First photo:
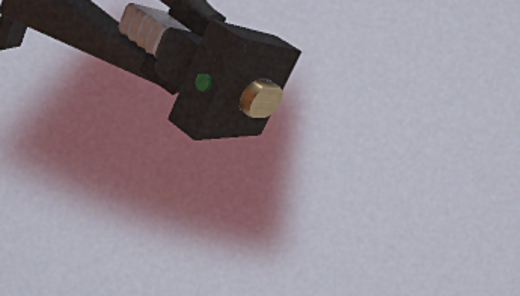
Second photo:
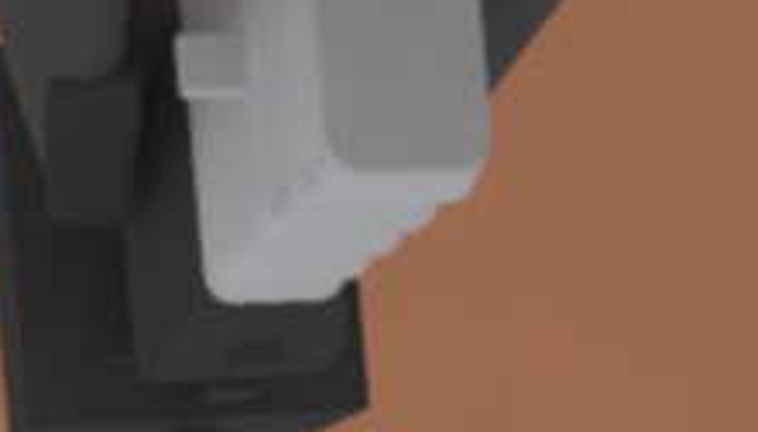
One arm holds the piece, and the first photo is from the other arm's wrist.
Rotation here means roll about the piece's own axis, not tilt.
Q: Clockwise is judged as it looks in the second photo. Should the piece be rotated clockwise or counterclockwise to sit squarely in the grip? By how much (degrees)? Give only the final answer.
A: 5° clockwise

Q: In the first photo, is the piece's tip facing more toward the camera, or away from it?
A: Toward

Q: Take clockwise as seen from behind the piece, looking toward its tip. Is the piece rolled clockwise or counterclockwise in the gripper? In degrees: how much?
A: 5° counterclockwise

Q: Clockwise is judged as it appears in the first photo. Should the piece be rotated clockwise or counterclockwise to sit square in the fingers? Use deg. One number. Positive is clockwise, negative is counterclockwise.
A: -5
